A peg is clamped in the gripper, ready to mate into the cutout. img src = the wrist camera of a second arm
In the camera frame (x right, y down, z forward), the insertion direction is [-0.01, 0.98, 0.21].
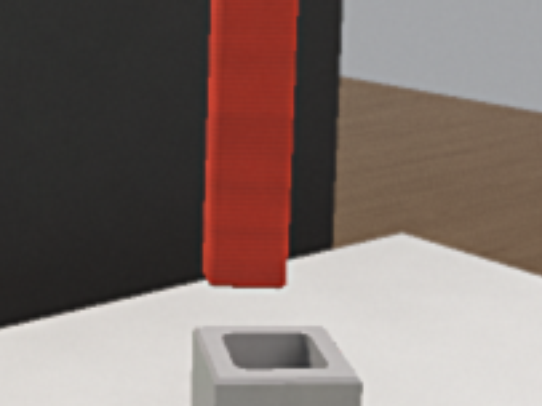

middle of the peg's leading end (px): (243, 280)
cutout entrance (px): (273, 350)
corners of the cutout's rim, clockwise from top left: (219, 333), (308, 332), (331, 368), (235, 369)
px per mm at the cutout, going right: 11.8
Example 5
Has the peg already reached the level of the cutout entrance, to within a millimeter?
yes
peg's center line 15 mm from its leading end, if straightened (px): (249, 134)
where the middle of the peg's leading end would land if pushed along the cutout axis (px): (243, 286)
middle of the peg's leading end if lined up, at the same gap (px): (273, 344)
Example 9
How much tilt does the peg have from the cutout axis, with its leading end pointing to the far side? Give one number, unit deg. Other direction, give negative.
-7
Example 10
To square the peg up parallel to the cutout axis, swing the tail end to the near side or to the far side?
near side
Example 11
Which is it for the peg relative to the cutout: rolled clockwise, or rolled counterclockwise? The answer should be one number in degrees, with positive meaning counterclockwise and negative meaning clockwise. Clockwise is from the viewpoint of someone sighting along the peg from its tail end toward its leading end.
-5
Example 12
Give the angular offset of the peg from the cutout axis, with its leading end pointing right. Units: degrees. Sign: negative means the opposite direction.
0
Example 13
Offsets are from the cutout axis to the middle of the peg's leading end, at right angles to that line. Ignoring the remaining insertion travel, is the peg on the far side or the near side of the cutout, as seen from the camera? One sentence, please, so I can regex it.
It is on the far side.
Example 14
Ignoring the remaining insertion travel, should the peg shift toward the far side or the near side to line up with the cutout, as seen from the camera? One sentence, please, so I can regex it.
It should shift toward the near side.
